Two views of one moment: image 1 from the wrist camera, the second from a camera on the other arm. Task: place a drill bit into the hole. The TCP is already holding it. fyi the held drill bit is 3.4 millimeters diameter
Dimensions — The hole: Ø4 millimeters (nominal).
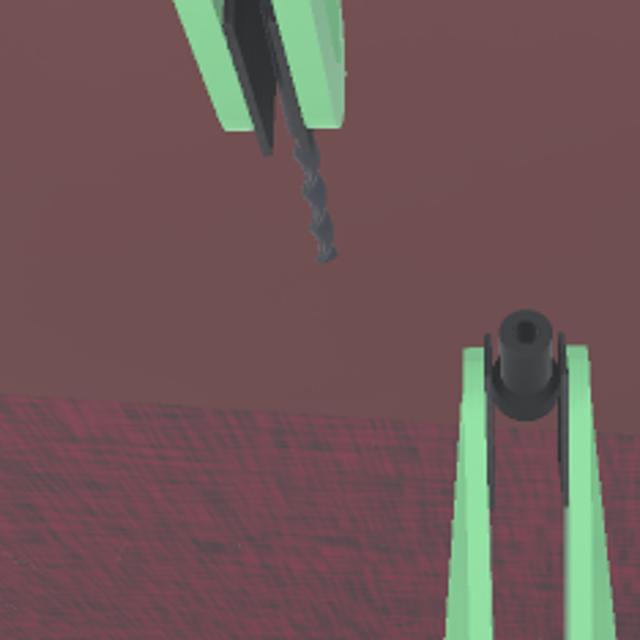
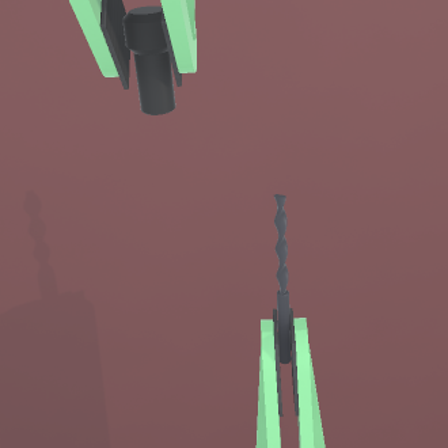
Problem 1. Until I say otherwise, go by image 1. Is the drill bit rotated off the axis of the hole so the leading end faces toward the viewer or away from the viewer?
toward
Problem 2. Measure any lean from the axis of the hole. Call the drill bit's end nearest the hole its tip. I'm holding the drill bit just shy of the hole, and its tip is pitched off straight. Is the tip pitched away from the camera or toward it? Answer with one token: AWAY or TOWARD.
TOWARD
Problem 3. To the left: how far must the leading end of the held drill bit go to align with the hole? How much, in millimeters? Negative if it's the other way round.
-28
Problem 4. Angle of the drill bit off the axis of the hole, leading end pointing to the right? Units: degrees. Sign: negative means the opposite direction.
-1
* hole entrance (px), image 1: [526, 331]
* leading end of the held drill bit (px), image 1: [327, 257]
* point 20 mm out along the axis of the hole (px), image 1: [526, 269]
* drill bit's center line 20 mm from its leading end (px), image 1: [310, 176]
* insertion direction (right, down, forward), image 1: [0.02, 0.44, 0.90]
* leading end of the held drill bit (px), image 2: [279, 196]
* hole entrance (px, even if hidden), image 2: [158, 109]
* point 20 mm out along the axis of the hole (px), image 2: [167, 184]
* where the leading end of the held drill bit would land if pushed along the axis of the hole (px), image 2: [275, 103]
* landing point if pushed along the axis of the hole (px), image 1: [345, 336]
